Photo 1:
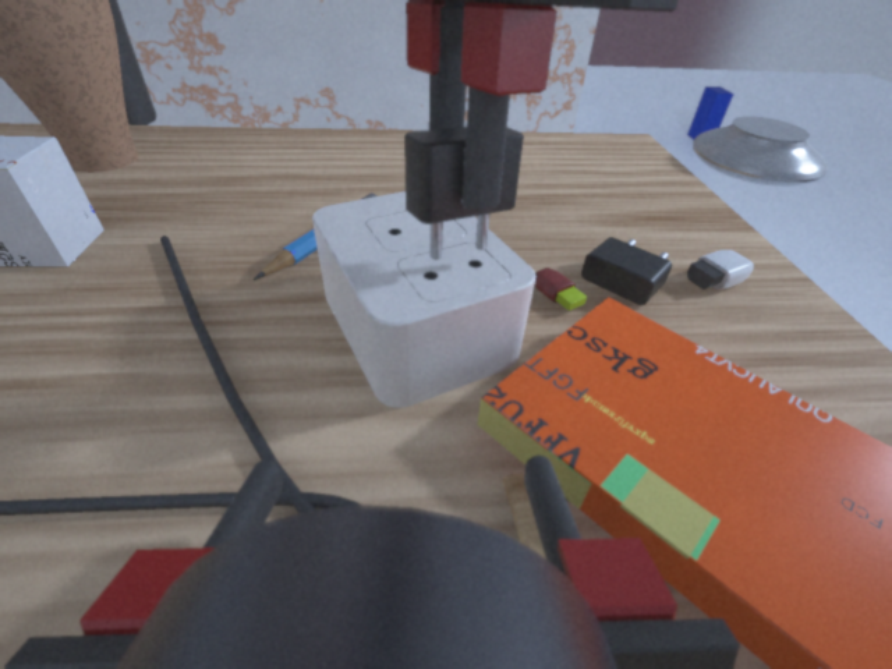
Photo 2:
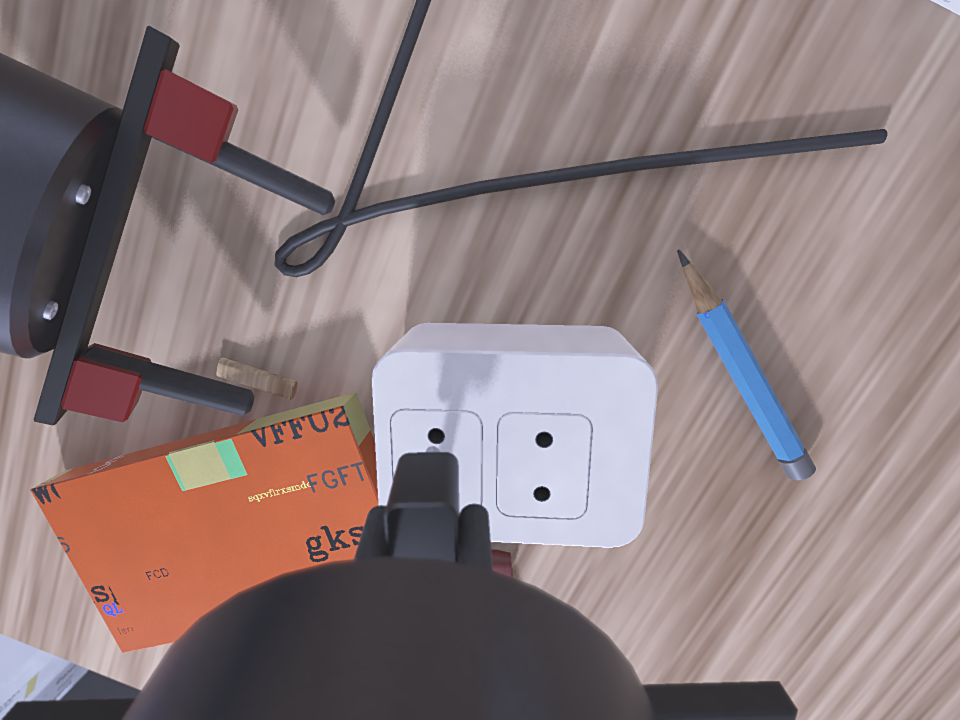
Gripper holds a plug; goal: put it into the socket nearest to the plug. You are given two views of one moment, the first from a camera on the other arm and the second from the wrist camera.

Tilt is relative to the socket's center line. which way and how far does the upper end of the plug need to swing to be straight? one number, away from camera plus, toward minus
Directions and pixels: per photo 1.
-6.4°

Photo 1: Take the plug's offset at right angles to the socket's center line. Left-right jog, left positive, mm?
1.6 mm

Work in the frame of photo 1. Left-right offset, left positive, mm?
-1.6 mm

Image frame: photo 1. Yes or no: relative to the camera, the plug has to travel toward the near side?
Yes

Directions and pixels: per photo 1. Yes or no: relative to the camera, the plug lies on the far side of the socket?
Yes

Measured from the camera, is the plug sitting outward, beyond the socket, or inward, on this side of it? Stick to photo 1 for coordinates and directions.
Outward
